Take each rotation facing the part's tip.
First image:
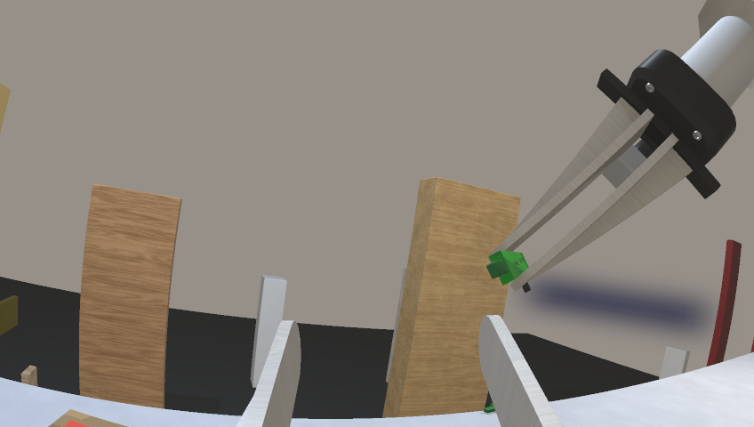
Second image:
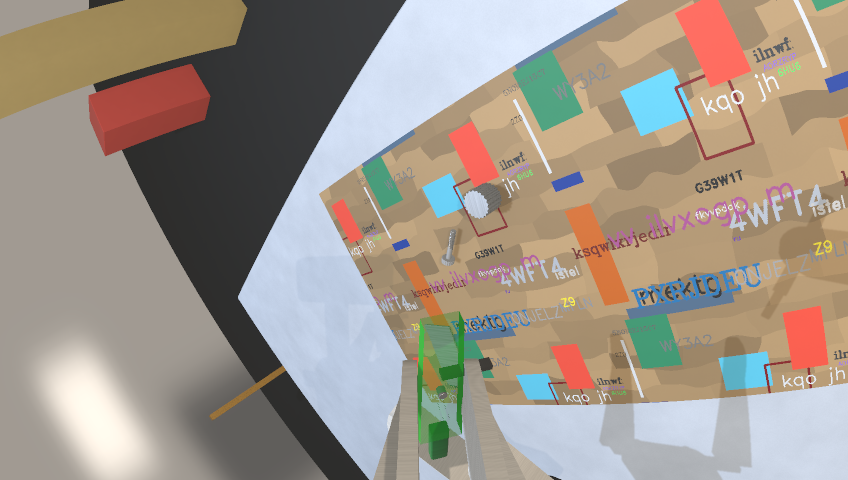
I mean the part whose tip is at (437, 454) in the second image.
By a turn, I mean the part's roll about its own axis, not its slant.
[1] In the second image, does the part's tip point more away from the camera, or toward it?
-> Away
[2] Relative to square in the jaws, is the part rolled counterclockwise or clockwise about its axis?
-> Clockwise
